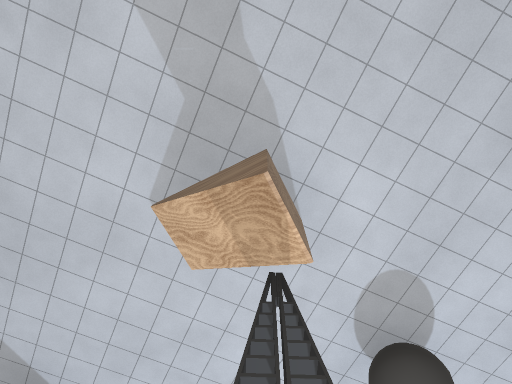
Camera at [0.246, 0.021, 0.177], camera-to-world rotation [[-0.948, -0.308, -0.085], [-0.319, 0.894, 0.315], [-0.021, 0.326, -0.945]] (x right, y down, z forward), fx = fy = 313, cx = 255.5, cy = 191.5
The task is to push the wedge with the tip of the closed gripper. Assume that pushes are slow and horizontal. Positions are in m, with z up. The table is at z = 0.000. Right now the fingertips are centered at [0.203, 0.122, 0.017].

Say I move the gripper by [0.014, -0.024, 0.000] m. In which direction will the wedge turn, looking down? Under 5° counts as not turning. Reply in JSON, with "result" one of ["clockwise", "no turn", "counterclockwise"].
{"result": "counterclockwise"}

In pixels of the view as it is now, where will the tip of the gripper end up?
[266, 235]

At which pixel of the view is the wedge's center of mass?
[241, 215]

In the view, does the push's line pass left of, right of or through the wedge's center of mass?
Right of it

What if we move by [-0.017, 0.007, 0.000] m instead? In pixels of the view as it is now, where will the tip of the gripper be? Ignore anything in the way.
[298, 294]

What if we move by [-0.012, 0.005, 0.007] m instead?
[293, 296]

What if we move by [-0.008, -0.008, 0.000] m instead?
[292, 269]

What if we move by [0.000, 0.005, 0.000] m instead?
[272, 283]

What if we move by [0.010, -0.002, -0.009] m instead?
[260, 261]
